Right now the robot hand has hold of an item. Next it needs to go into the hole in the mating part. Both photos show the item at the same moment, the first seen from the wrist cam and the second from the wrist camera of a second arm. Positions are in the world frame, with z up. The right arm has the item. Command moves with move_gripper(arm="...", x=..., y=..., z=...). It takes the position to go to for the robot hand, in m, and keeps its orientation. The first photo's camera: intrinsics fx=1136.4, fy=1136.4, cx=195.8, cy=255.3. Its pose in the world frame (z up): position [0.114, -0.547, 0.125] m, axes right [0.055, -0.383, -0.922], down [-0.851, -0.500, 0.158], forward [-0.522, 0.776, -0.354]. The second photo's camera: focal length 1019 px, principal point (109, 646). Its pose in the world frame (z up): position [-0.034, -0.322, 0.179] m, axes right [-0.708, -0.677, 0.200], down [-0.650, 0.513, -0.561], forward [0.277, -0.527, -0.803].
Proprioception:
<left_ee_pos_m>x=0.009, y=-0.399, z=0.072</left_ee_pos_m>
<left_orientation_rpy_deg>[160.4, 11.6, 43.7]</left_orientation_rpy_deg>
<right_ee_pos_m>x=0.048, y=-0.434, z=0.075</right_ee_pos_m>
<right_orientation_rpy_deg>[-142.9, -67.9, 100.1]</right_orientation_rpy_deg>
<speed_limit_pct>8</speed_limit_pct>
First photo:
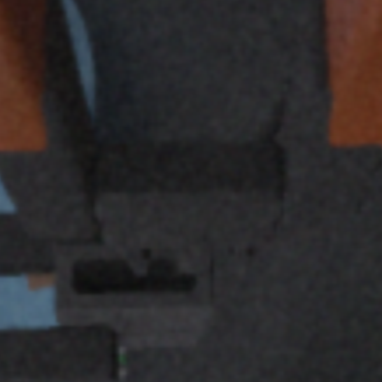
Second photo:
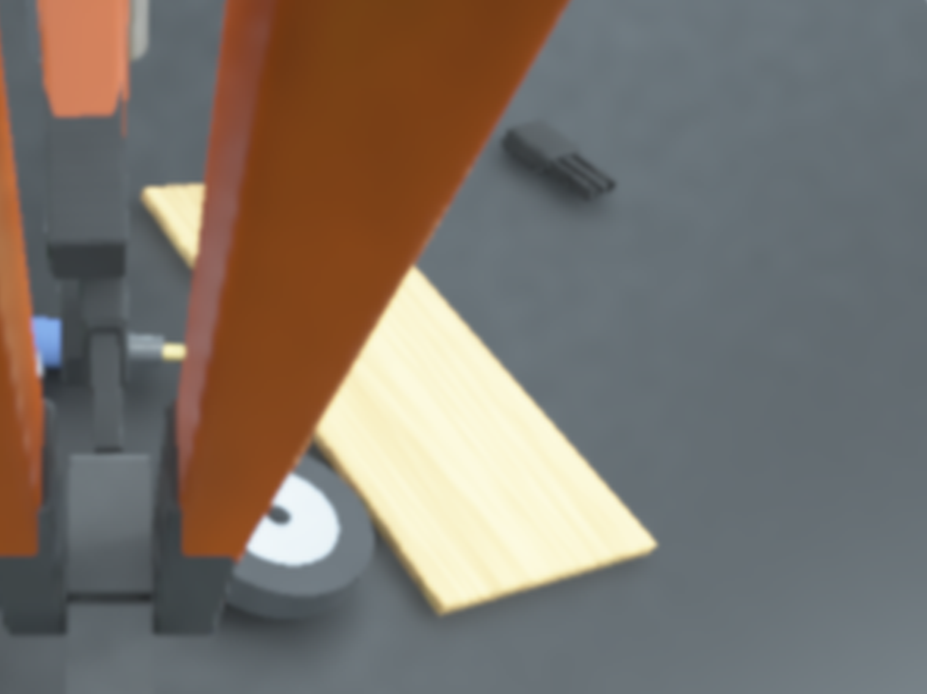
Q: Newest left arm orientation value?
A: [160.4, 11.6, 43.7]
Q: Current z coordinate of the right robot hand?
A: 0.075 m
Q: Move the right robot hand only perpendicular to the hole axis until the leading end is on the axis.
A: move_gripper(arm="right", x=0.048, y=-0.432, z=0.082)
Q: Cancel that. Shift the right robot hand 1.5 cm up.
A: move_gripper(arm="right", x=0.048, y=-0.434, z=0.090)
